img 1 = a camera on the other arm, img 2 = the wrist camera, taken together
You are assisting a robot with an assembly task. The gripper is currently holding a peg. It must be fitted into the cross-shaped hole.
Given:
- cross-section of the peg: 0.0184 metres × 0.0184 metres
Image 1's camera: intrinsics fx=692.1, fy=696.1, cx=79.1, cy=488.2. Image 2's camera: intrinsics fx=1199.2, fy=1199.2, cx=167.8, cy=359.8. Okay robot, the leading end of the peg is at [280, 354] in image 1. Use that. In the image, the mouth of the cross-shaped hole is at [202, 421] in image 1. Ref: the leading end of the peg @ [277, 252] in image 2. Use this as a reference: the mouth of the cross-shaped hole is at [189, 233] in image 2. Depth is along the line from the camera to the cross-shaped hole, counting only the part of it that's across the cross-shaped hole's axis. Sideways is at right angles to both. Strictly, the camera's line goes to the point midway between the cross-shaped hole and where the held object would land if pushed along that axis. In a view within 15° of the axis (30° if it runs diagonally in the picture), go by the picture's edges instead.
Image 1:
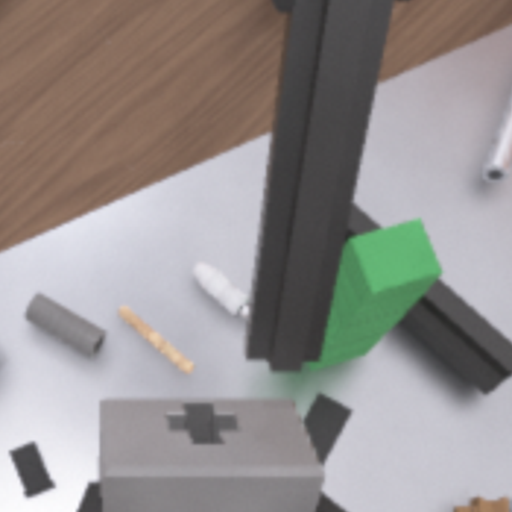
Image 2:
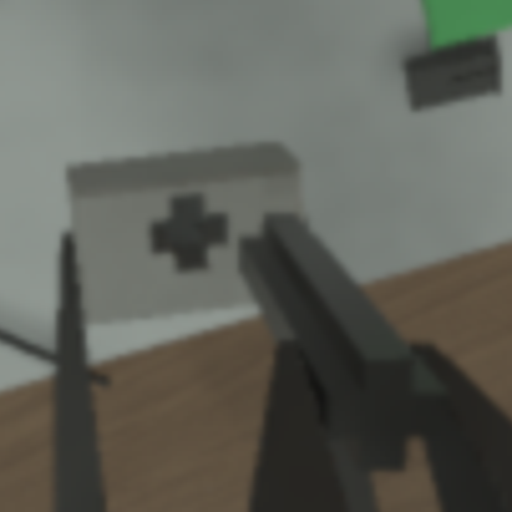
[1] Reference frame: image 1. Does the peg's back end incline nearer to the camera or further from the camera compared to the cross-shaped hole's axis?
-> Further
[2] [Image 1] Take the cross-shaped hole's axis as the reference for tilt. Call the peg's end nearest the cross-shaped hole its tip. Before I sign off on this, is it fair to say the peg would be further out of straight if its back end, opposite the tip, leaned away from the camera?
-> Yes
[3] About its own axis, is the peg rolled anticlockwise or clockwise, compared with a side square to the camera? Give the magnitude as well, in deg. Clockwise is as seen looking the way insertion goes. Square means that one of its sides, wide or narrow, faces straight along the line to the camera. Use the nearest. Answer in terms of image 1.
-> Anticlockwise, 11°
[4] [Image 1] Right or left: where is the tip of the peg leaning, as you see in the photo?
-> right
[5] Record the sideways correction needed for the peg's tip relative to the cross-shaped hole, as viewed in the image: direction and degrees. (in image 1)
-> Left, 2°
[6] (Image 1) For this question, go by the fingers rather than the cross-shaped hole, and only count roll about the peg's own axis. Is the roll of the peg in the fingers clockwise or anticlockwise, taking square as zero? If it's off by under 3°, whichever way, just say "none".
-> none
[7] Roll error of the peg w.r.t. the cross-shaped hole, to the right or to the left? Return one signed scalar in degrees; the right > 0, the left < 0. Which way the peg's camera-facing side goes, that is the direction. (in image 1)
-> -6
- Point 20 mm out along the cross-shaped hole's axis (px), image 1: [211, 358]
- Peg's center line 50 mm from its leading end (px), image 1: [316, 142]
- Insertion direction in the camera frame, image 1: [0.00, 0.76, 0.65]
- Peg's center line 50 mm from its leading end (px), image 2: [320, 316]
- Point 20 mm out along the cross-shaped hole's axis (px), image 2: [200, 257]
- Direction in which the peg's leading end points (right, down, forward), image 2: [-0.08, -0.33, 0.94]
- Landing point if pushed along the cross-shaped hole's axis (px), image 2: [260, 227]
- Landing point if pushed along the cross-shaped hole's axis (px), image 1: [266, 422]
